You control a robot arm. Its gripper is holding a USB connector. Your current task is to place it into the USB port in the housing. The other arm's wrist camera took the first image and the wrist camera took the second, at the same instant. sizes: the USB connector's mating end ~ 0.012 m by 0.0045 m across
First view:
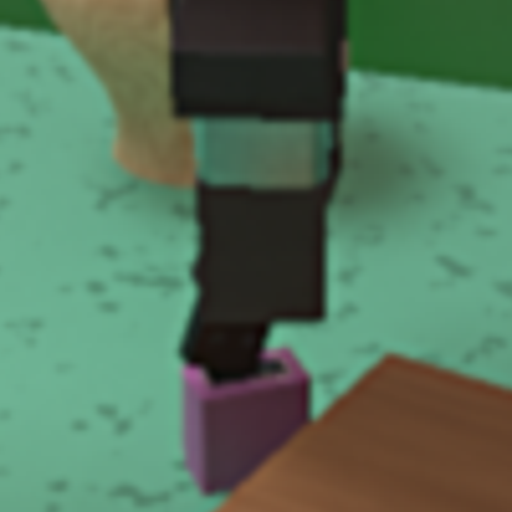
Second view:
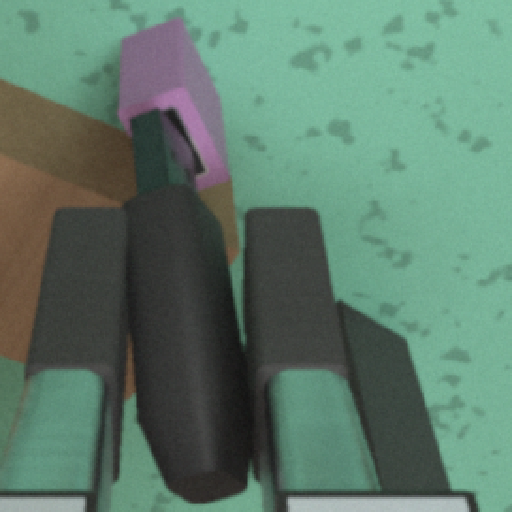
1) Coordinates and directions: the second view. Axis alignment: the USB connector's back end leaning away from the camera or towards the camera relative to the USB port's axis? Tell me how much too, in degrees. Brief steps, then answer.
Tip at (160, 132)
30 mm back along its center line: (191, 367)
If it were straight, that would be at (163, 321)
The difference has a component of 59.2 px away from the camera
At about 6.57 px/mm, that's 59.2 / 6.57 = 9.0 mm
Its back end leans asin(9.0 / 30) = 17° that way, so its tip points towards the camera
Final answer: 17° away

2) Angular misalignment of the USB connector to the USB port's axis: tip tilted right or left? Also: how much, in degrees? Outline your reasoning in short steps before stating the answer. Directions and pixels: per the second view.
Tip at (160, 132)
30 mm back along its center line: (191, 367)
If it were straight, that would be at (163, 321)
The difference has a component of 26.9 px right
At about 9.11 px/mm, that's 26.9 / 9.11 = 3.0 mm
Its back end leans asin(3.0 / 30) = 6° that way, so its tip points left
Final answer: 6° left

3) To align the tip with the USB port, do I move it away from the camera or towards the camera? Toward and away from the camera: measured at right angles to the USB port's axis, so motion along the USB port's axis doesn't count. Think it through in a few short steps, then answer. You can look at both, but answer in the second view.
The second view: tip at (160, 132), USB port at (174, 145)
The first view: tip at (216, 365), USB port at (246, 372)
Let g be the gap along the axis, d the offset away from the second view's camera, and s the offset to the right in the second view
s ≈ -2.0 mm
In the second view it looks -1.8 mm out along the axis: 0.65 g + 0.76 d + 0.01 s = -1.8
In the first view it looks 1.0 mm out along the axis: 0.86 g - 0.01 d + 0.51 s = 1.0
Solving: g = 2.3 mm, d = -4.3 mm
Final answer: Away

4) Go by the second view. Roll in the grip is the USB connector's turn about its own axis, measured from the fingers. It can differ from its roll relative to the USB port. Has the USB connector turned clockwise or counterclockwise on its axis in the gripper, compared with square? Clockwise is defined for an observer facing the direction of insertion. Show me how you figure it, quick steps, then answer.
Across its tip, its midline runs from (145, 138) to (175, 127)
Square in the fingers, that would run from (144, 134) to (176, 130)
So it's rolled about 22° counterclockwise
Final answer: Counterclockwise
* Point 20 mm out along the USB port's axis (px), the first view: (245, 253)
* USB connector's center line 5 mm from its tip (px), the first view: (226, 336)
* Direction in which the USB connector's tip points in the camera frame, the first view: [-0.32, 0.82, 0.48]
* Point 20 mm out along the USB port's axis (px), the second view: (179, 259)
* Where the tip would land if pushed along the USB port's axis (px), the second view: (160, 121)
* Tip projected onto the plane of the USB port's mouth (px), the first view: (217, 378)

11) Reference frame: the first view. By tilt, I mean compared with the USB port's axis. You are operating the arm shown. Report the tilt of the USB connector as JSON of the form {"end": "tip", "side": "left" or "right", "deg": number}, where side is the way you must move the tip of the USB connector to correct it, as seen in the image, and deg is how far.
{"end": "tip", "side": "right", "deg": 18}

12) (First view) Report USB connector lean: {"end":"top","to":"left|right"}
{"end":"top","to":"right"}
